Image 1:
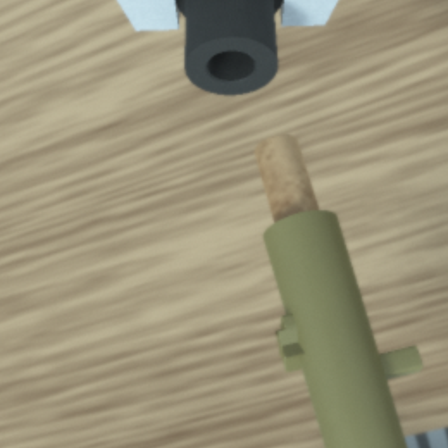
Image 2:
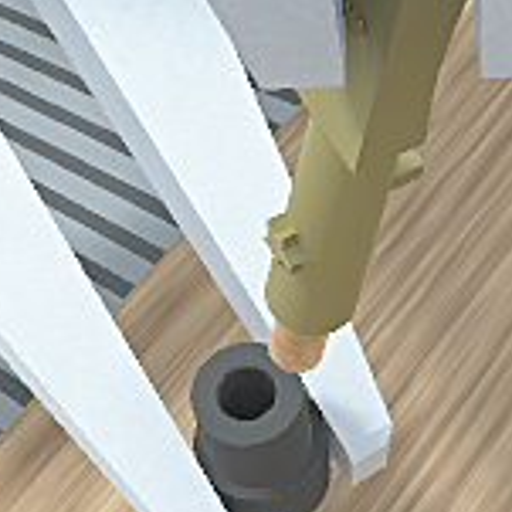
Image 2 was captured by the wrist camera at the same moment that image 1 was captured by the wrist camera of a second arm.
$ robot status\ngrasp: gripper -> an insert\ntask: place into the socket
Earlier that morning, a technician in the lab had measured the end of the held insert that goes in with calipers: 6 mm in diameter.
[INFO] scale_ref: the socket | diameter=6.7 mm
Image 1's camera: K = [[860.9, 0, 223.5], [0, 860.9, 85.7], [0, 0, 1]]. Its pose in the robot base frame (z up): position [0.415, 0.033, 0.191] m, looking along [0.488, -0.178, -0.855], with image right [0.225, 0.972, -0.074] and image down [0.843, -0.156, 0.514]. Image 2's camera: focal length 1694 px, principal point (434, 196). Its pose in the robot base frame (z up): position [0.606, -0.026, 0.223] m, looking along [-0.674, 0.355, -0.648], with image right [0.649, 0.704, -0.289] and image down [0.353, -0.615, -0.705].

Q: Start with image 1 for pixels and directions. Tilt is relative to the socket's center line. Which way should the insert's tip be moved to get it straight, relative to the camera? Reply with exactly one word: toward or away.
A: away
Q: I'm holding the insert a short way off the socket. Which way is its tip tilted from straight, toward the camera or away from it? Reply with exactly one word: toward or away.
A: toward
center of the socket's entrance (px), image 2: (246, 392)
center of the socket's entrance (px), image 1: (231, 67)
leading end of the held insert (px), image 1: (275, 145)
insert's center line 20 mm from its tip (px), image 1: (318, 287)
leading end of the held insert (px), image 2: (295, 349)
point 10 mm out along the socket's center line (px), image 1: (233, 127)
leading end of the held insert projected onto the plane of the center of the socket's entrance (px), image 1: (271, 81)
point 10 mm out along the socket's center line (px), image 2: (236, 354)
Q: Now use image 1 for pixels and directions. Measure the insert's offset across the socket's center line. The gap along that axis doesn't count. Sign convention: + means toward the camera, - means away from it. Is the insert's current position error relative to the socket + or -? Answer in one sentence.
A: The error is -.
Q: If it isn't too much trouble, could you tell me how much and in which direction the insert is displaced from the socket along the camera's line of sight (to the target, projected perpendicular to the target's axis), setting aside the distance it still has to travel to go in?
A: 4 mm away from the camera
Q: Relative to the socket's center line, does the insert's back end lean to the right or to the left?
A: right
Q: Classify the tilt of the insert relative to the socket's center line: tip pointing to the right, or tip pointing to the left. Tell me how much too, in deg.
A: 12° left
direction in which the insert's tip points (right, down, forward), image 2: [-0.20, 0.54, 0.82]
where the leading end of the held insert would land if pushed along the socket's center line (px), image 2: (304, 390)
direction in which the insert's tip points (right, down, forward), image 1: [-0.23, -0.82, 0.53]
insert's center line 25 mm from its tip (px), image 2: (329, 227)
